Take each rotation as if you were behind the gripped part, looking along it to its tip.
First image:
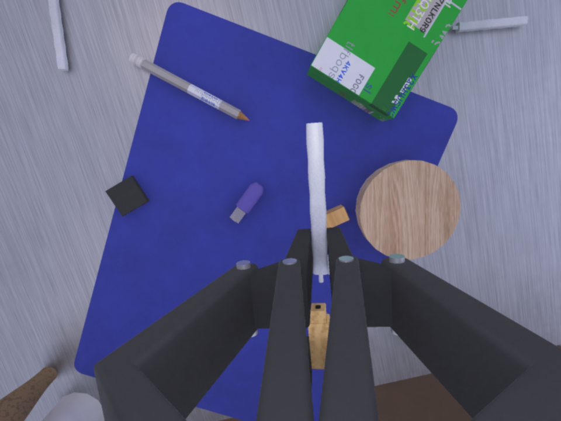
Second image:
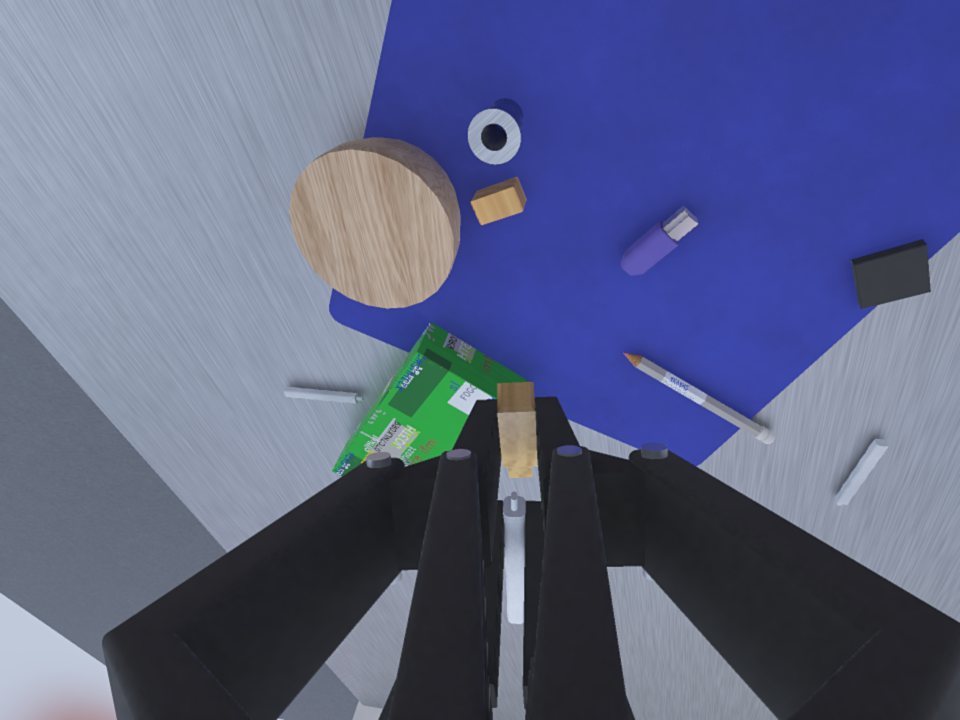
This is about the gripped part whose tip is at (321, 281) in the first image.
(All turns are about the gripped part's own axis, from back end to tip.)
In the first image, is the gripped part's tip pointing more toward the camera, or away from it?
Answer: Away
